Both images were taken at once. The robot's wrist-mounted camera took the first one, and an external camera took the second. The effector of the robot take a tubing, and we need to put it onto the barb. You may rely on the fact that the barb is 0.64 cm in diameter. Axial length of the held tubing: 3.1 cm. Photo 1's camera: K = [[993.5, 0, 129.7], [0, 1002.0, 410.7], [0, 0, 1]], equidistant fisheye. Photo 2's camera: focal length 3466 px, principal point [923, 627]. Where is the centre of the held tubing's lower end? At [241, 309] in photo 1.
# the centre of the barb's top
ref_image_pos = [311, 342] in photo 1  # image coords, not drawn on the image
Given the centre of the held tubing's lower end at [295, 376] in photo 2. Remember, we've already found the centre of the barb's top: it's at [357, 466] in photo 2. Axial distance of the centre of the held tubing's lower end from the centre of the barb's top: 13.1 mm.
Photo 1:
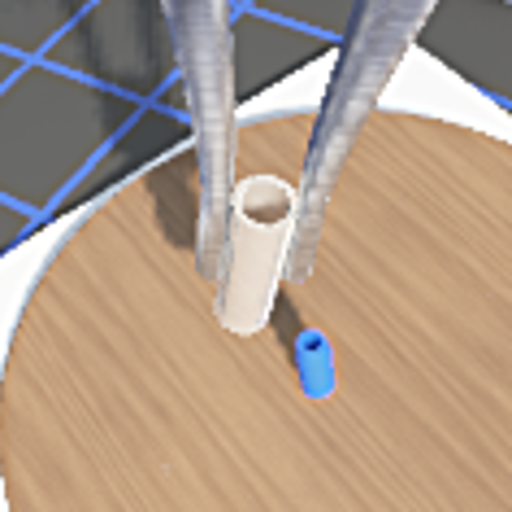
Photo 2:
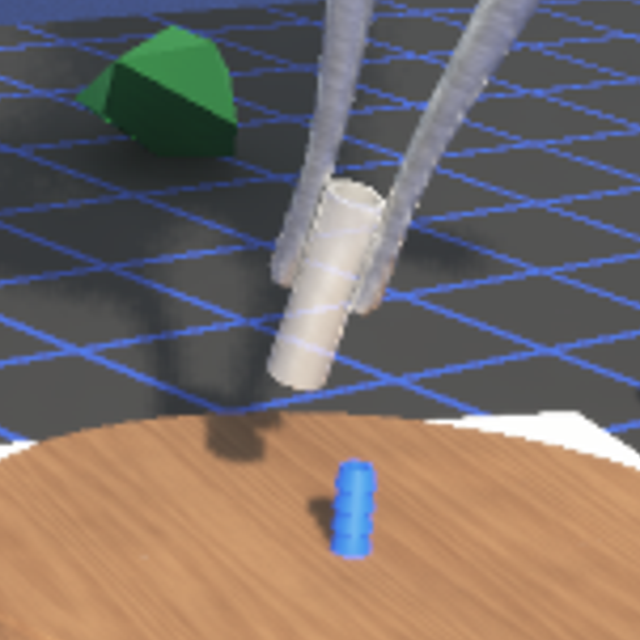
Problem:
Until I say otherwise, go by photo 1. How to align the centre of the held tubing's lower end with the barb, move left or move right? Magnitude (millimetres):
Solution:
10.2 mm right
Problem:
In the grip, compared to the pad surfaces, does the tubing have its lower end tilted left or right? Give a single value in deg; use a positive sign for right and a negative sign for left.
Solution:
0
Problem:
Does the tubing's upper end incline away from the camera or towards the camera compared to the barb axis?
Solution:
Towards
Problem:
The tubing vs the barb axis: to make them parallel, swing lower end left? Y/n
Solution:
No
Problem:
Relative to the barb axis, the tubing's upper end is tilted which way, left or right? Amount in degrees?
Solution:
13° right
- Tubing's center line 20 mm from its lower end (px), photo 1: [255, 246]
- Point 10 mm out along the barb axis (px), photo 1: [306, 309]
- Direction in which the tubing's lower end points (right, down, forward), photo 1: [0.00, 0.36, 0.93]
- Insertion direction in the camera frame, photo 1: [0.24, 0.47, 0.85]
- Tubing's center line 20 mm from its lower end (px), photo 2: [333, 261]
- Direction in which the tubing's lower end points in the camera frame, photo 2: [-0.37, 0.81, 0.45]
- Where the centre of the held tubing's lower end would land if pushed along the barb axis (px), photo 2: [288, 459]
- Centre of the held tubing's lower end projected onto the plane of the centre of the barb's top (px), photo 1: [252, 353]
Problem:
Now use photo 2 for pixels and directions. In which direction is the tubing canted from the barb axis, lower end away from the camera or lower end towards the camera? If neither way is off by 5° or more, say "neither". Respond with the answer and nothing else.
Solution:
Away
